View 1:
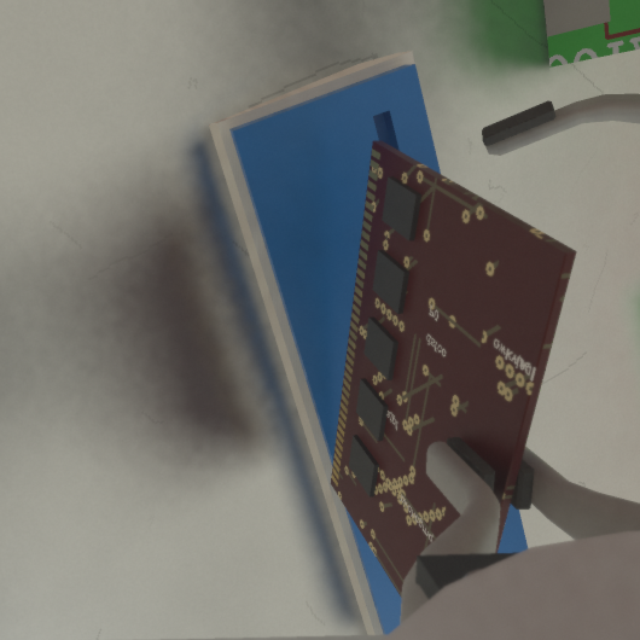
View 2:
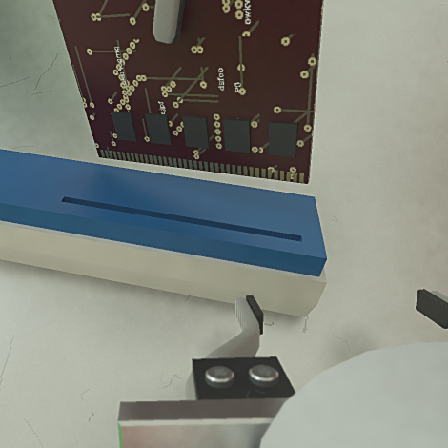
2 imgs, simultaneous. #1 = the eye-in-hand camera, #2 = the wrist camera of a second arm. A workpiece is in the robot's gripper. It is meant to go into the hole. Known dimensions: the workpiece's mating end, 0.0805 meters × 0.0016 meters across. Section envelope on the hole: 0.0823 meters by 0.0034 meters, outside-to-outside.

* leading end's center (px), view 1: (352, 331)
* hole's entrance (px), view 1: (426, 297)
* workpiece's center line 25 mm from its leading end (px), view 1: (406, 391)
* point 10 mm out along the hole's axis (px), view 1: (442, 309)
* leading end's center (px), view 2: (191, 168)
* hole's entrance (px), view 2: (177, 218)
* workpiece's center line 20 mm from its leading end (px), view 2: (184, 116)
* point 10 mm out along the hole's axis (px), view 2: (181, 192)
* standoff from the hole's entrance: 1.0 cm
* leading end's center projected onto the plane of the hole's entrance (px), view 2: (187, 191)
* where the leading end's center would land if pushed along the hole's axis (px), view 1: (342, 318)
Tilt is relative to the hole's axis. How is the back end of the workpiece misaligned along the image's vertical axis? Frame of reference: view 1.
Tilted down
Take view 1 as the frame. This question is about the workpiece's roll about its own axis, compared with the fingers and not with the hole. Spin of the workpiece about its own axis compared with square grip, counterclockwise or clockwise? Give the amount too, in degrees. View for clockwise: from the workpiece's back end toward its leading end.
1° clockwise
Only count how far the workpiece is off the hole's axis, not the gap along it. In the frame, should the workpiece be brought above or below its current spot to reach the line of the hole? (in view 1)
Above
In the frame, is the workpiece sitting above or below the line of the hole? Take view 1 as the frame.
Below
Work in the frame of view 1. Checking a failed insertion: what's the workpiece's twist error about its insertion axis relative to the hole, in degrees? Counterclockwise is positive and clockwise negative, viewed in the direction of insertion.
-17°
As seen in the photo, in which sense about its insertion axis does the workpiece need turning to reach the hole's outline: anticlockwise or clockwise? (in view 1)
anticlockwise
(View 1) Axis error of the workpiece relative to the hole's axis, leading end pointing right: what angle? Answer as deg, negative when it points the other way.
-11
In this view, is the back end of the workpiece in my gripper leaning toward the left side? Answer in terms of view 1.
No
